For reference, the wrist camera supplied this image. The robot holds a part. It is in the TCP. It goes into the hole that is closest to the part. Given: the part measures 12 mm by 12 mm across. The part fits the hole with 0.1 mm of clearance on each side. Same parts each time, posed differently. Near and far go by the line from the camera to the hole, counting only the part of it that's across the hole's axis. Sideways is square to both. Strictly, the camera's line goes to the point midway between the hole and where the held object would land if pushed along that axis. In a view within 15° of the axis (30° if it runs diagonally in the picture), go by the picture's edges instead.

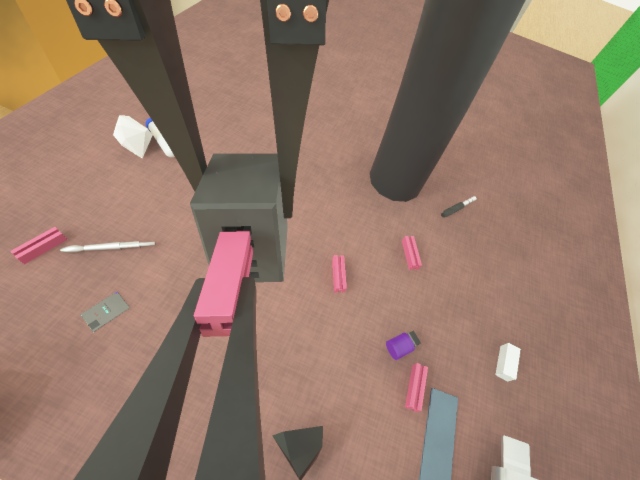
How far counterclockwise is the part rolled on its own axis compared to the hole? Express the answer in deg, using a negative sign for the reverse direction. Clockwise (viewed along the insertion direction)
0
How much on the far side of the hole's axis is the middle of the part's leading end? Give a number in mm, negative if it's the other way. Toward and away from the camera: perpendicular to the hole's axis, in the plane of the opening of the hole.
0.0
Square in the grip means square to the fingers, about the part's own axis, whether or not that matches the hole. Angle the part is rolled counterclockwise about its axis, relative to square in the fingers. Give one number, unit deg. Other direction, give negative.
0
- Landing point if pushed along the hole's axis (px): (238, 237)
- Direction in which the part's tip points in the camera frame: [-0.05, -0.66, 0.75]

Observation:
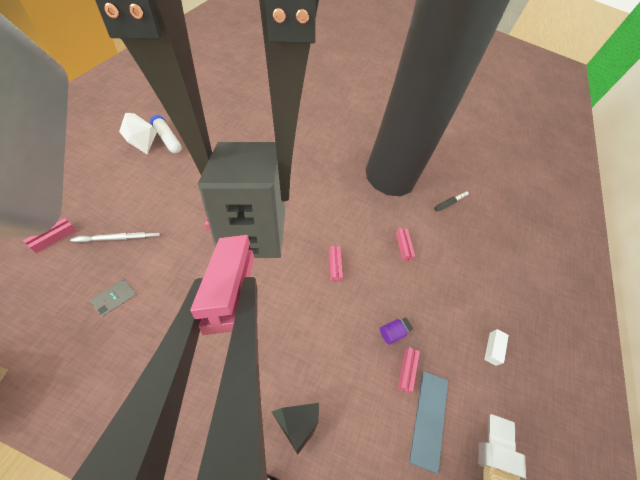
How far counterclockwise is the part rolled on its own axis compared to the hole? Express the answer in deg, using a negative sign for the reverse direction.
7
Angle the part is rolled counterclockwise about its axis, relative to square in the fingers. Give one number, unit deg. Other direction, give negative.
7
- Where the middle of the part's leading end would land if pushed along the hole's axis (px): (245, 214)
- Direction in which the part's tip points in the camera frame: [-0.06, -0.55, 0.83]

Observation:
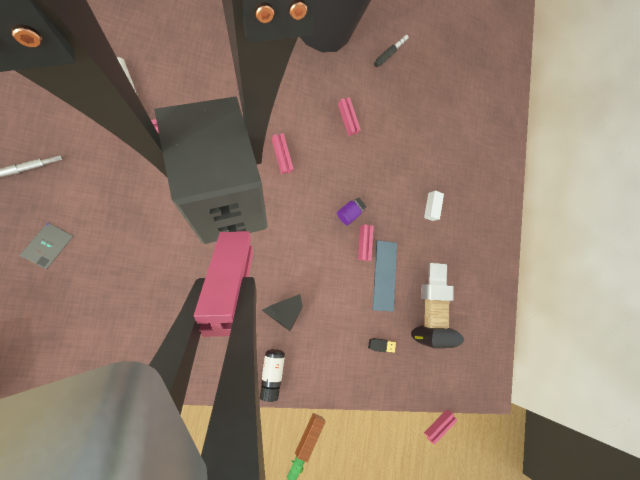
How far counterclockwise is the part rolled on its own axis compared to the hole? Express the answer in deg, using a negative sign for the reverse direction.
0
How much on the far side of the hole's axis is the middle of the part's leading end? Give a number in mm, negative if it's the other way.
0.6
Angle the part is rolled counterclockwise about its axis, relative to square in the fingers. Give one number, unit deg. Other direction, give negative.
0
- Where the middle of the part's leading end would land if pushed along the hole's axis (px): (229, 212)
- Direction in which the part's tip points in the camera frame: [-0.05, -0.66, 0.75]

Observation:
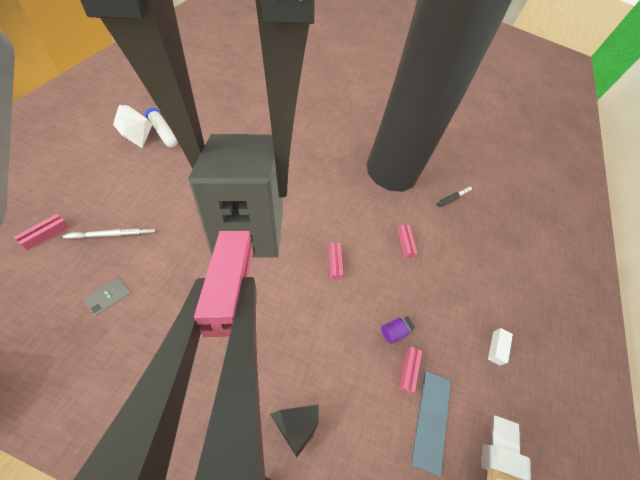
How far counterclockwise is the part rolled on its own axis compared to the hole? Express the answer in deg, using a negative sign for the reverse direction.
0
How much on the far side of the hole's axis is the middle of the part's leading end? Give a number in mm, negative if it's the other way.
1.9
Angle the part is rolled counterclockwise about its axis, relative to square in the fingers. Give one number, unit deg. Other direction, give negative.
0
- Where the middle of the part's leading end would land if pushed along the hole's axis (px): (242, 217)
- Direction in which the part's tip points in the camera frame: [-0.05, -0.68, 0.73]
